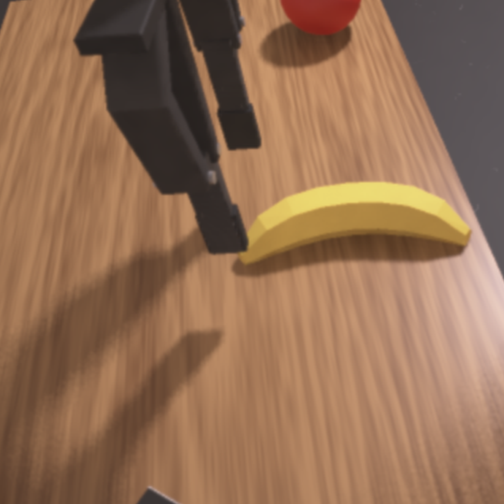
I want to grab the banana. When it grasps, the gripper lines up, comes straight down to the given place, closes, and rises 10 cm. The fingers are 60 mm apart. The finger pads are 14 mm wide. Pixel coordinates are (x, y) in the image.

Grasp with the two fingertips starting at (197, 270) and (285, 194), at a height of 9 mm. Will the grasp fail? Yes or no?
Yes
